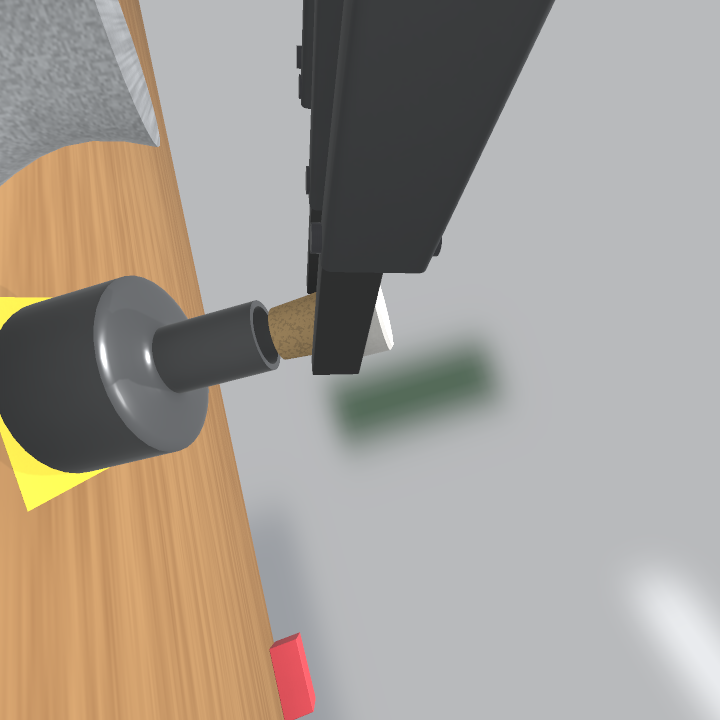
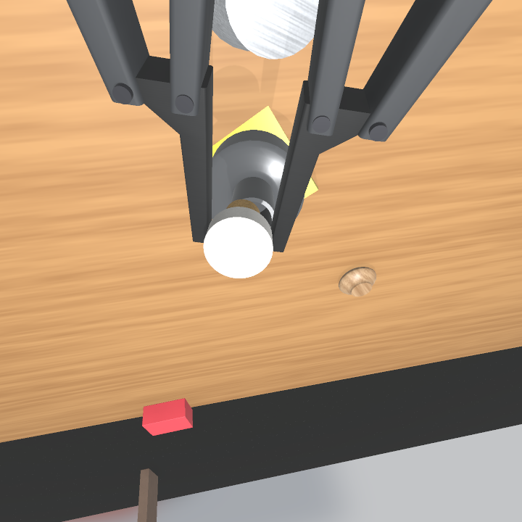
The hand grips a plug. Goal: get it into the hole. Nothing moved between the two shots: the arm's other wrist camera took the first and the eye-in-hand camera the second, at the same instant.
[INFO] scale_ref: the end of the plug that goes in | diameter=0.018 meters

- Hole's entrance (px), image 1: (266,335)
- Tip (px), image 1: (279,333)
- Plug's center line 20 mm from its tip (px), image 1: (343,316)
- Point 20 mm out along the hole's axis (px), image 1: (327,318)
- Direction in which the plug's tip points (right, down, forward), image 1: [-0.96, 0.24, 0.15]
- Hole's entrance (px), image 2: (251,220)
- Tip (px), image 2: (242,216)
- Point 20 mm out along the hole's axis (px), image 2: (250,240)
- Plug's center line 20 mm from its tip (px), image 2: (239,236)
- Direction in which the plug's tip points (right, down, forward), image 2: [0.00, -0.51, 0.86]
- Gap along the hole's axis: 6.1 mm
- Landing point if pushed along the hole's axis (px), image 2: (243,211)
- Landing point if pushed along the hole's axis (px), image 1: (260,338)
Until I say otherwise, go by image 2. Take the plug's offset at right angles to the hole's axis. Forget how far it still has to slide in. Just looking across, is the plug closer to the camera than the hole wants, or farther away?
closer
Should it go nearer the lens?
No
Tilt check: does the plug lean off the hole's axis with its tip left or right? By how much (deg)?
0 degrees
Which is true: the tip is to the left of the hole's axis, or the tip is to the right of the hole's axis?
Left
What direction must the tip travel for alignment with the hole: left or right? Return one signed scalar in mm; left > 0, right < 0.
-4.4
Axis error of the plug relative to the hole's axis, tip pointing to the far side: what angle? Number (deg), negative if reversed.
0
